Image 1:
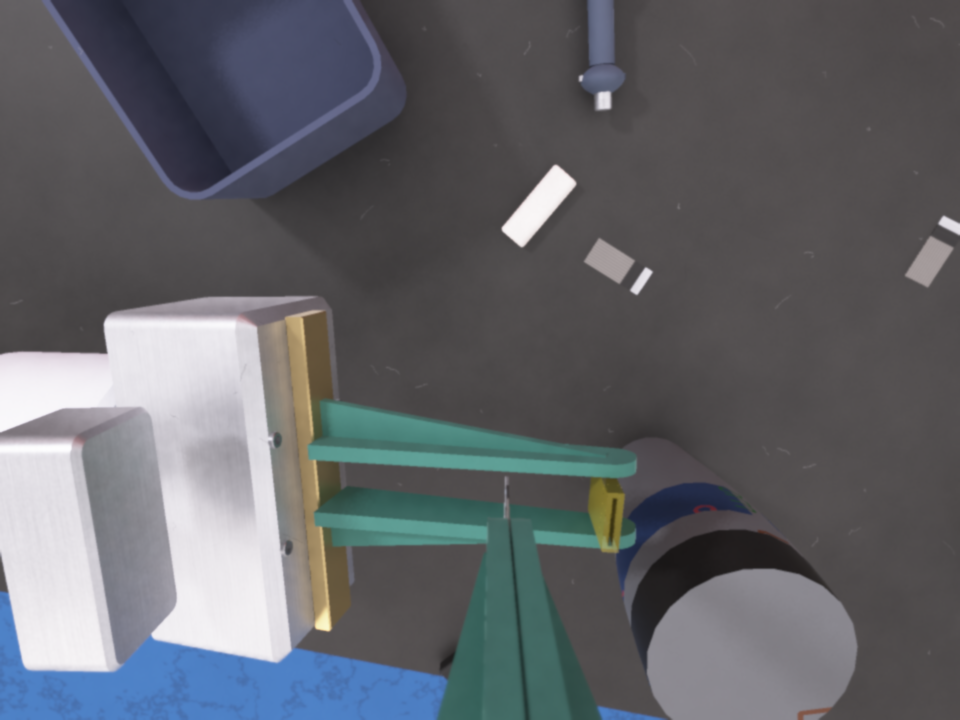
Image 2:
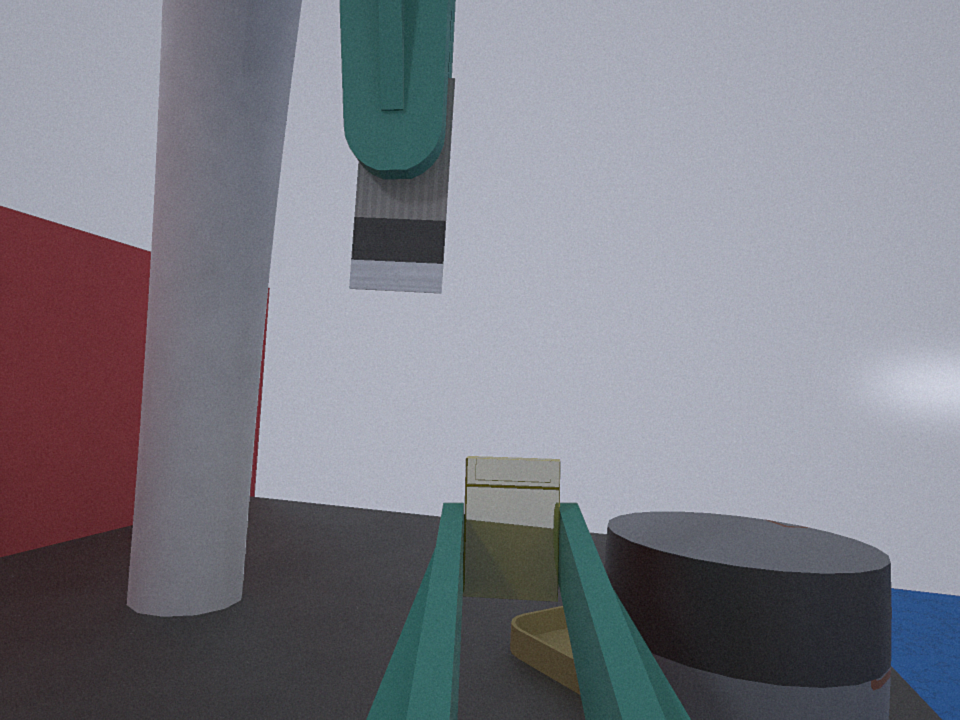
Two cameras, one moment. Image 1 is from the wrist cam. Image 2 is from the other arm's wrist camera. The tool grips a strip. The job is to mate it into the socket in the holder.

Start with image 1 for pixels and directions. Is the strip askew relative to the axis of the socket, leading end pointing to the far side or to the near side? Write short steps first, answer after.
If it were straight, the strip would be seen about 26° from end-on
It's seen about 28° from end-on
Its back end leans 28 - 26 = 2° to the far side, so its leading end points to the near side
So: Near side
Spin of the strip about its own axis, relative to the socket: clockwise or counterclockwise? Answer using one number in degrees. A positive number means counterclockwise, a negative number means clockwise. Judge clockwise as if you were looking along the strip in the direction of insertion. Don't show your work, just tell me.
1
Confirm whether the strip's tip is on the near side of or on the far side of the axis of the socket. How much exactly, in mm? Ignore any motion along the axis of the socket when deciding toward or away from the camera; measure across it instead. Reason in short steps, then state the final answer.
Image 1: leading end at (505, 503), socket at (613, 523)
Image 2: leading end at (395, 290), socket at (513, 458)
Let g be the gap along the axis, d the offset away from image 1's camera, and s the offset to the right in image 1
s ≈ -23.1 mm
In image 1 it looks -11.1 mm out along the axis: 0.49 g + 0.87 d + 0.12 s = -11.1
In image 2 it looks 22.3 mm out along the axis: 1.0 g + 0.03 d + 0.09 s = 22.3
Solving: g = 25.1 mm, d = -23.7 mm
So: Near side, 23.7 mm
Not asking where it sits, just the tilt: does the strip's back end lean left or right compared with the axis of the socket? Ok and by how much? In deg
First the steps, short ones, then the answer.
Leading end at (505, 503)
10 mm back along its center line: (506, 527)
If it were straight, that would be at (507, 526)
The difference has a component of 0.8 px left
At about 5.02 px/mm, that's 0.8 / 5.02 = 0.2 mm
Its back end leans asin(0.2 / 10) = 1° that way, so its leading end points right
So: Left, 1°
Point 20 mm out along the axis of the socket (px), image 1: (629, 564)
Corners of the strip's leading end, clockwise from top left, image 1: (505, 476), (508, 476), (506, 530), (503, 530)
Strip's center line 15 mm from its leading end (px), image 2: (402, 183)
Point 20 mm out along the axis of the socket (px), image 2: (515, 346)
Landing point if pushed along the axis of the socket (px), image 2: (389, 474)
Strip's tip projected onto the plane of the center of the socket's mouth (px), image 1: (503, 459)
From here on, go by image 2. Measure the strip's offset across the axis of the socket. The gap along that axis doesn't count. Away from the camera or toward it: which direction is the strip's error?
Toward the camera.
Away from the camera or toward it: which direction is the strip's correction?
Away from the camera.
